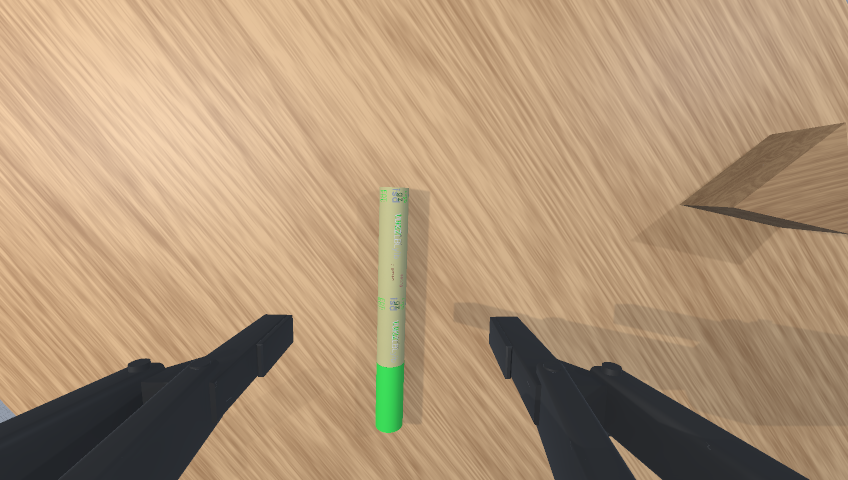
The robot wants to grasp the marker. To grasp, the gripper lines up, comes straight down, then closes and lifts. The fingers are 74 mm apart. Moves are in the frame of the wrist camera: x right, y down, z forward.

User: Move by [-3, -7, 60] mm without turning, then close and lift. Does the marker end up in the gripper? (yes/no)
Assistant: no

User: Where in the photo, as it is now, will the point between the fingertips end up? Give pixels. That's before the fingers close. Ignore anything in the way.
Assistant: [396, 288]
